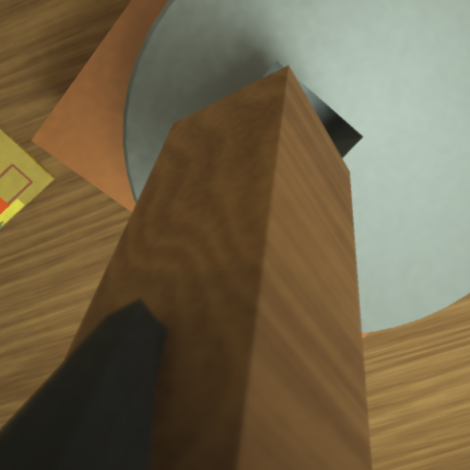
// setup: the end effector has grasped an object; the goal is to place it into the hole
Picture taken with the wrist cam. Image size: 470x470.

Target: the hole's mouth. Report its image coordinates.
[282, 142]

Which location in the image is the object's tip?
[263, 145]

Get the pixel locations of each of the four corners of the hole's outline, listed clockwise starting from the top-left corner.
[276, 60], [363, 136], [287, 214], [202, 148]

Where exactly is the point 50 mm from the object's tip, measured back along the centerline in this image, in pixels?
[243, 260]

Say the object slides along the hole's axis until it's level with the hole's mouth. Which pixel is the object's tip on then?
[264, 125]

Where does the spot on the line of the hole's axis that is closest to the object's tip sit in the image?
[283, 163]

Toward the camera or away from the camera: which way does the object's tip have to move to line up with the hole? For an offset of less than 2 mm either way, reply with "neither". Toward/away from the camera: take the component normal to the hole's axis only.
away

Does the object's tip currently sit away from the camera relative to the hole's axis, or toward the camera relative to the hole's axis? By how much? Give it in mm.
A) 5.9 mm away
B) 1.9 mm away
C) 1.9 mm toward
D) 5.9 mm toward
D

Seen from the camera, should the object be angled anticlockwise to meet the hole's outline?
Yes

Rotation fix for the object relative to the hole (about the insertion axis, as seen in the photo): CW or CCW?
CCW

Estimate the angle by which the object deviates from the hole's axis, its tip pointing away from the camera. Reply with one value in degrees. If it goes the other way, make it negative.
-13
